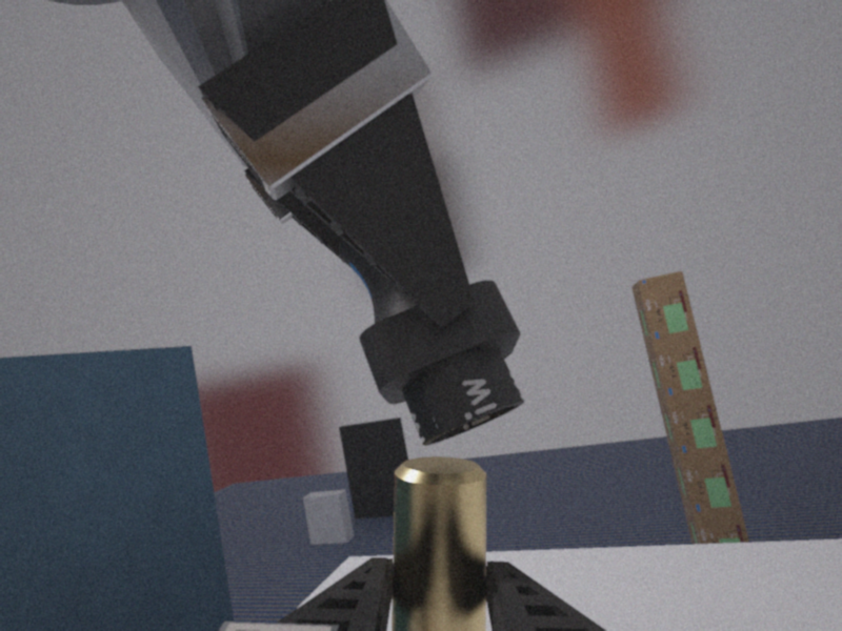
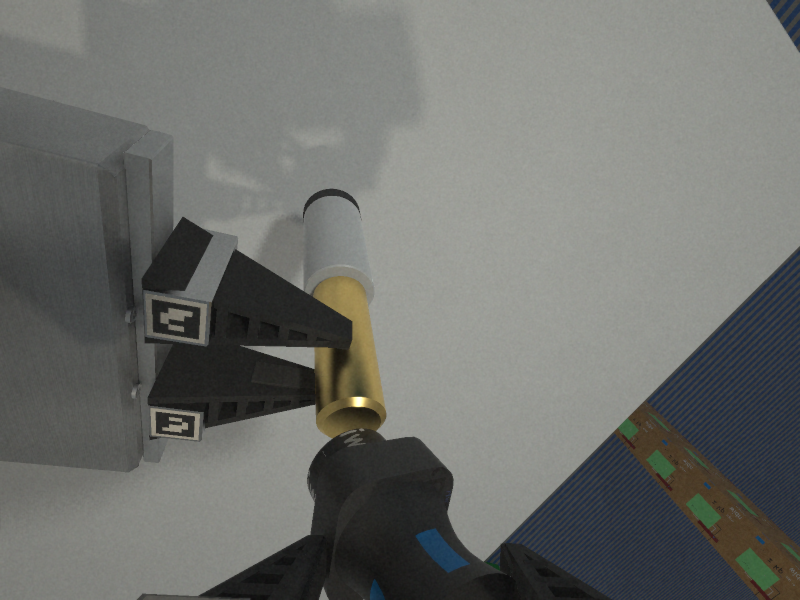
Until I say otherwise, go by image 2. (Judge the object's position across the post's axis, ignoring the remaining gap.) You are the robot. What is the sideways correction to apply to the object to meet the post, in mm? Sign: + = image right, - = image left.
+2.0 mm

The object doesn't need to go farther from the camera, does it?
No, it doesn't.

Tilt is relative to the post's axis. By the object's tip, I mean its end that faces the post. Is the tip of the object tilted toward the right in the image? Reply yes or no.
no

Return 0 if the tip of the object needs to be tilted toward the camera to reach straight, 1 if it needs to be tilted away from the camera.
0
